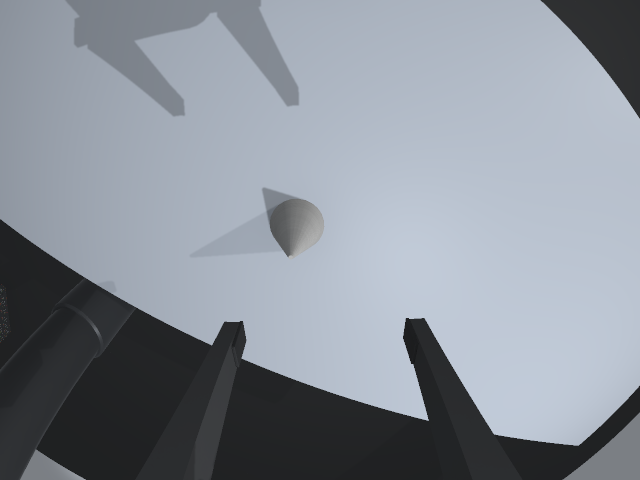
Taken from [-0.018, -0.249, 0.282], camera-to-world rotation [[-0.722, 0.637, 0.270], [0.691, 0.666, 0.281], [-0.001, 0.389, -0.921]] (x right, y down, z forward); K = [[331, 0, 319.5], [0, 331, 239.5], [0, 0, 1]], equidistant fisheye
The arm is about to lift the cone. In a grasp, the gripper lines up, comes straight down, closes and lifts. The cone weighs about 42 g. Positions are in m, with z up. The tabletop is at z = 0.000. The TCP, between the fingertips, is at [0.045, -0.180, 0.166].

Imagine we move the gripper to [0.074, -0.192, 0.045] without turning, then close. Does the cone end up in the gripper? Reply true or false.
true

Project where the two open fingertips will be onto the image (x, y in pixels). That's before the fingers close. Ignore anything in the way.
[241, 245] and [332, 243]

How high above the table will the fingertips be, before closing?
0.045 m

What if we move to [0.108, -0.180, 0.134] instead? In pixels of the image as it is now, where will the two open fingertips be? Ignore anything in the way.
[194, 348] and [307, 351]

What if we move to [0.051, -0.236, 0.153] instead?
[156, 246] and [309, 243]

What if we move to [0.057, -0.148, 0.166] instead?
[280, 378] and [421, 373]

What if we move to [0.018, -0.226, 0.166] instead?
[202, 223] and [390, 219]
